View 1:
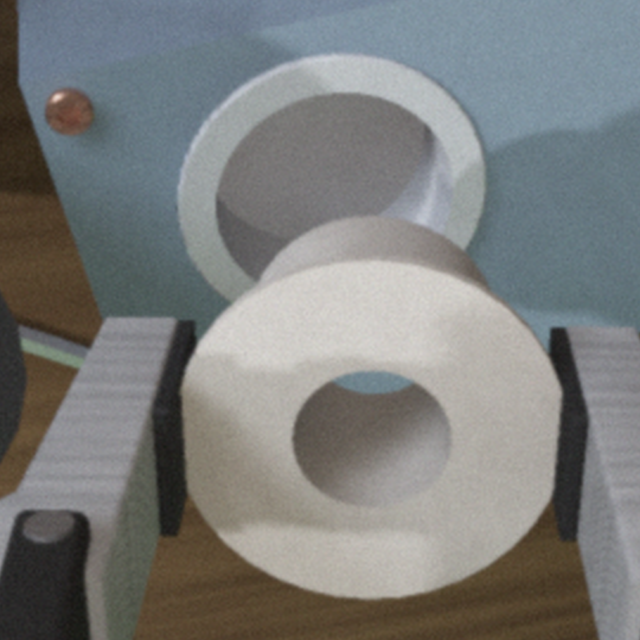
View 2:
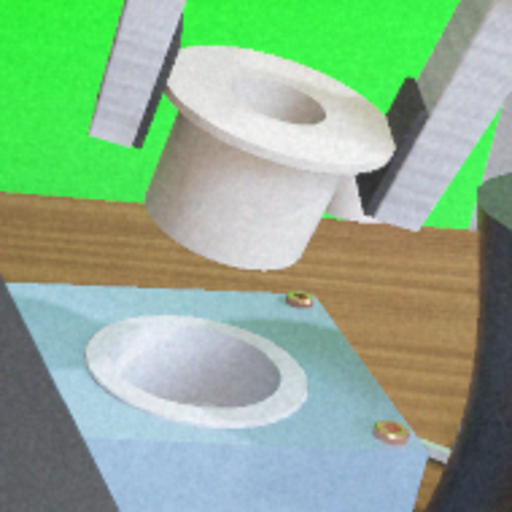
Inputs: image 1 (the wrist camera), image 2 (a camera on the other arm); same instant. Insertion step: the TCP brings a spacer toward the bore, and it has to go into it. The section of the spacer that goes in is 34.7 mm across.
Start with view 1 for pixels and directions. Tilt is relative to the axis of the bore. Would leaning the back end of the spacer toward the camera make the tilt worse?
Yes

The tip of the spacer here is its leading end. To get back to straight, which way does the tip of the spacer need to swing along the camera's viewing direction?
Toward the camera

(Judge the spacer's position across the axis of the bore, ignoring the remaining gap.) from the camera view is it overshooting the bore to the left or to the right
to the left

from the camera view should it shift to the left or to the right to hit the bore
to the right

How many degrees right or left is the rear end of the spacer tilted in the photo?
9° left.

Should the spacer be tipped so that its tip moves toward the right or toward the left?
Its tip should move toward the left.

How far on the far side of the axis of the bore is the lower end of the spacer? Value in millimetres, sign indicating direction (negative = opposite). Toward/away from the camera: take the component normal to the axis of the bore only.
-0.3
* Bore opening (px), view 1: [336, 202]
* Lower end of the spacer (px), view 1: [373, 333]
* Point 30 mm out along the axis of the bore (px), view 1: [374, 310]
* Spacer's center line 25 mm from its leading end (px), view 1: [372, 423]
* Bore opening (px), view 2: [194, 364]
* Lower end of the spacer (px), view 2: [223, 220]
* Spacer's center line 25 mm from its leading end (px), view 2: [269, 118]
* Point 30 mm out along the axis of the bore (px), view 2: [213, 243]
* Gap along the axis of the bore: 35.5 mm
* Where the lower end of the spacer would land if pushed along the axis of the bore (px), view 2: [199, 364]
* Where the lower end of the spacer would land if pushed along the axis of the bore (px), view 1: [329, 203]
